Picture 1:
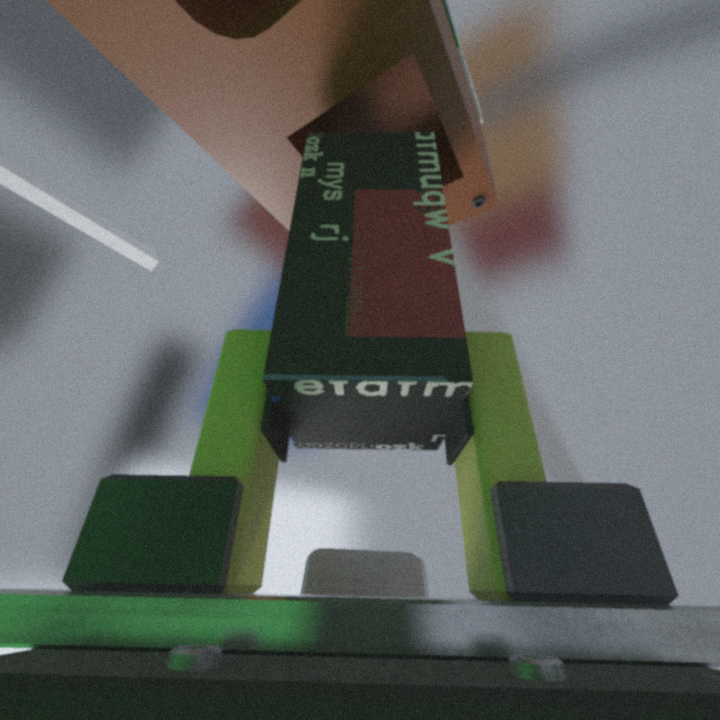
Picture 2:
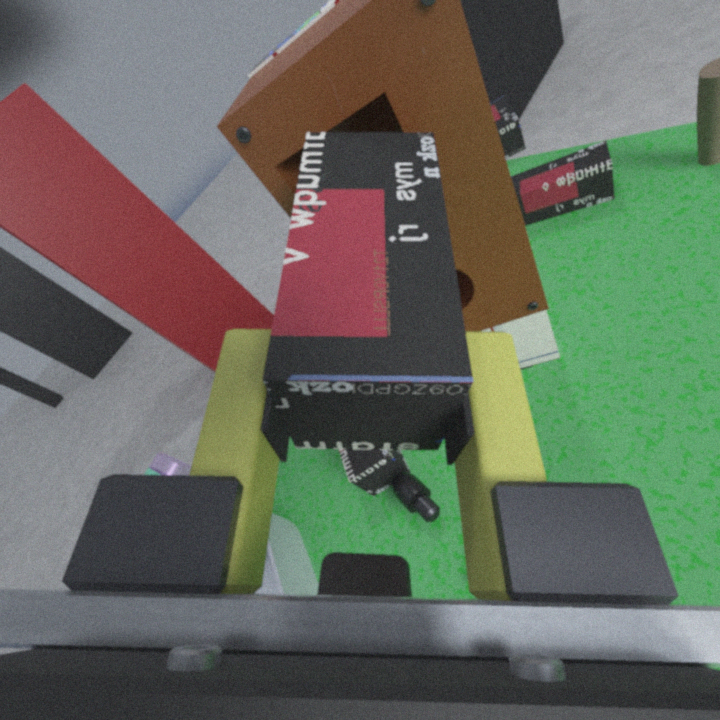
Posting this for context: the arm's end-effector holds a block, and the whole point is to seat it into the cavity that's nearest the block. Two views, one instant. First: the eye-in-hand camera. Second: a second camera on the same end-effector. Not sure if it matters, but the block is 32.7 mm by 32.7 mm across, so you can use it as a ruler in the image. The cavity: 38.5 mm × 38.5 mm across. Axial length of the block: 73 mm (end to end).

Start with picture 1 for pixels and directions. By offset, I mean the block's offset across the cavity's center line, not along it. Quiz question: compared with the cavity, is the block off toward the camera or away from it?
Away from it
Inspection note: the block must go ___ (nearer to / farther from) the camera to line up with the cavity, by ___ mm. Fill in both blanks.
Nearer to, 4 mm
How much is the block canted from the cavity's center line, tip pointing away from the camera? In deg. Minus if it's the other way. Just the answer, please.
6
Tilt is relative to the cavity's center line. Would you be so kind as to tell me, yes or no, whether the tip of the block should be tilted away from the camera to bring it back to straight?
No
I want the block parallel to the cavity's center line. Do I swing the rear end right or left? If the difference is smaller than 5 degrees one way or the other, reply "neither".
neither
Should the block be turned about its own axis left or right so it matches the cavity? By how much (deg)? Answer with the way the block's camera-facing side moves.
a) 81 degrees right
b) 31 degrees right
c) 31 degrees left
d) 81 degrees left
c
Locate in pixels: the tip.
(369, 190)
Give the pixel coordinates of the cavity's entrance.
(379, 158)
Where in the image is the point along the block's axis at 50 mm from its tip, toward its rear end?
(367, 326)
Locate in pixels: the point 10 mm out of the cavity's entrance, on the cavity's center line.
(380, 181)
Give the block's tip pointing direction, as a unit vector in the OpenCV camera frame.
[0.02, -0.85, 0.53]
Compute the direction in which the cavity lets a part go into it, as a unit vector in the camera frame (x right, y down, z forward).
[0.00, -0.90, 0.43]
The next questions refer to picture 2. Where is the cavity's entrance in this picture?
(360, 189)
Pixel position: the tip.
(369, 190)
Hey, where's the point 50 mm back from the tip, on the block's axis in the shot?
(367, 326)
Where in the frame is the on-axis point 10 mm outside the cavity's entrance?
(358, 206)
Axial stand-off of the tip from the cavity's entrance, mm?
8 mm
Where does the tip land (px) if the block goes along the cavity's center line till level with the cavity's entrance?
(370, 176)
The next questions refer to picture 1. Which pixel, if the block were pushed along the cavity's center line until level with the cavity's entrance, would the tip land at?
(369, 171)
